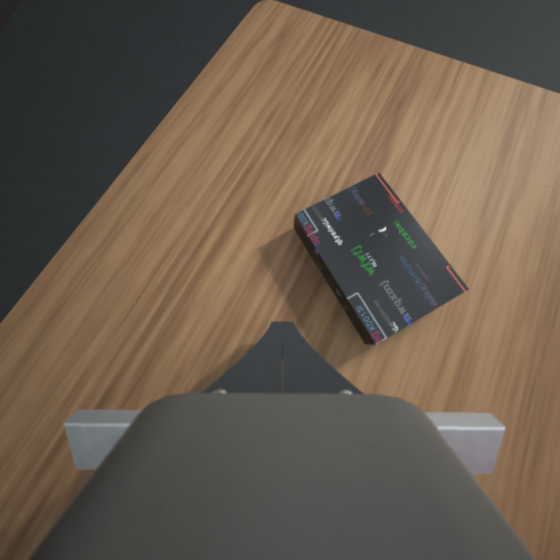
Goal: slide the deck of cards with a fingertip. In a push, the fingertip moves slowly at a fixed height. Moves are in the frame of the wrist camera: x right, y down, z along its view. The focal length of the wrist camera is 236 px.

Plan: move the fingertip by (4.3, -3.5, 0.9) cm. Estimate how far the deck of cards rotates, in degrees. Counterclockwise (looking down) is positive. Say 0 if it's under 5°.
0

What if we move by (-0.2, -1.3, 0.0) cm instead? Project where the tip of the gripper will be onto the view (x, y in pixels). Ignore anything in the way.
(279, 310)

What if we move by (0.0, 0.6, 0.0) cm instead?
(282, 342)
